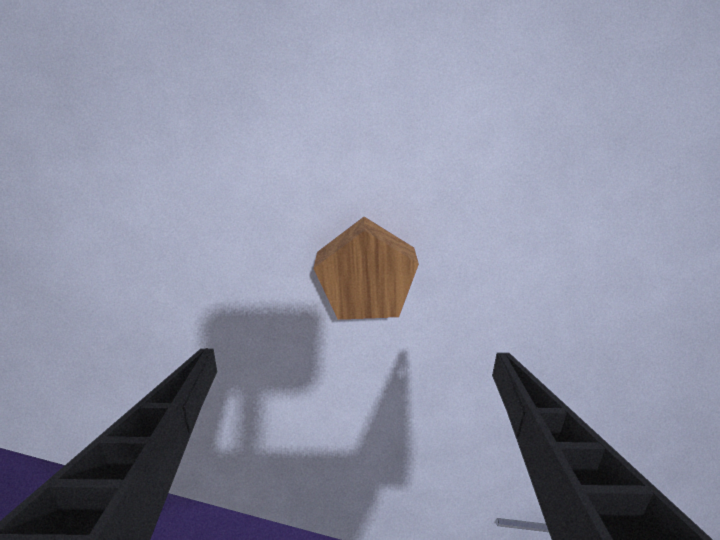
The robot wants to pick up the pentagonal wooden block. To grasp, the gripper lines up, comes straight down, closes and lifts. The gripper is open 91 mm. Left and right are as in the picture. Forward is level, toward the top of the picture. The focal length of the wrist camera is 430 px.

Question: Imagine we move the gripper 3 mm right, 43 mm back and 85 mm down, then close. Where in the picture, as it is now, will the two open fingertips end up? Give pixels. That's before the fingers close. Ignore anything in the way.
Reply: (279, 323) and (446, 325)

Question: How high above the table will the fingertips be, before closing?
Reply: 8 mm

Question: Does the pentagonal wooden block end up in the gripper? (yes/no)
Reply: no
